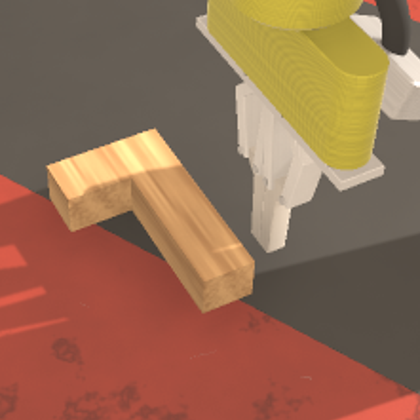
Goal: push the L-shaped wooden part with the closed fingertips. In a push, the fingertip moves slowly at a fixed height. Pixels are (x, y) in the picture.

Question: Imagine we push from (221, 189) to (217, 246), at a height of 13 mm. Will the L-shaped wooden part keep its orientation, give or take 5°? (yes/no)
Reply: no
